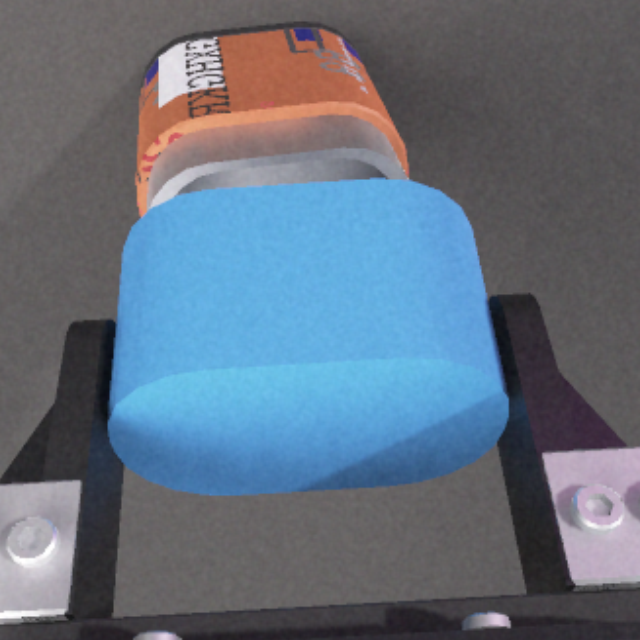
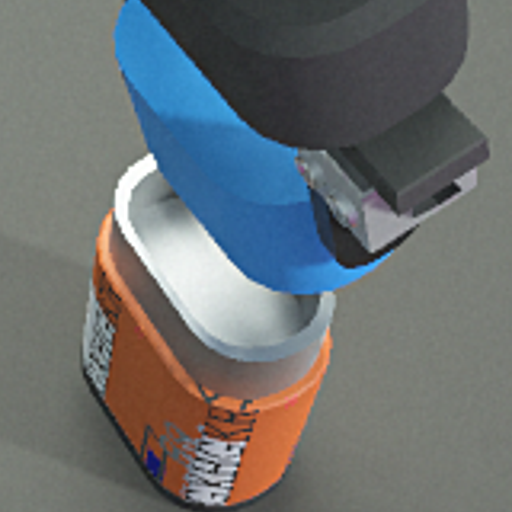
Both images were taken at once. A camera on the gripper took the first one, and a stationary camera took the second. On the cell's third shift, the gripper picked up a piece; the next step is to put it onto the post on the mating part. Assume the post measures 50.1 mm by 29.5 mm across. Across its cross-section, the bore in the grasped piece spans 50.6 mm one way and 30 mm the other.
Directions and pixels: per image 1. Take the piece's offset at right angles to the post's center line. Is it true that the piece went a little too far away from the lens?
No

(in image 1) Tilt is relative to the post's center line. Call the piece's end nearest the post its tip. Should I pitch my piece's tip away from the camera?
Yes.

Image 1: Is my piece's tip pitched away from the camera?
No.

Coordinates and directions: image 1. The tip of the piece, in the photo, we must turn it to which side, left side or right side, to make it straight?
left
